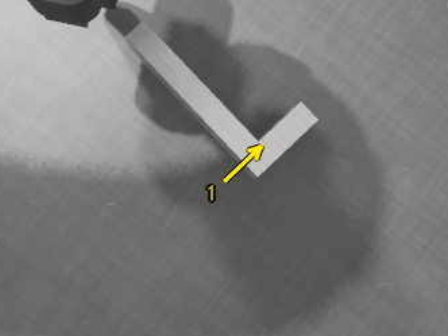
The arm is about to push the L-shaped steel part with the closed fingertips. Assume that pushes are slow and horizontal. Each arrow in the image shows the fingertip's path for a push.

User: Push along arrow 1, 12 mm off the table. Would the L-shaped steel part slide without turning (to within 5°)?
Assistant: No
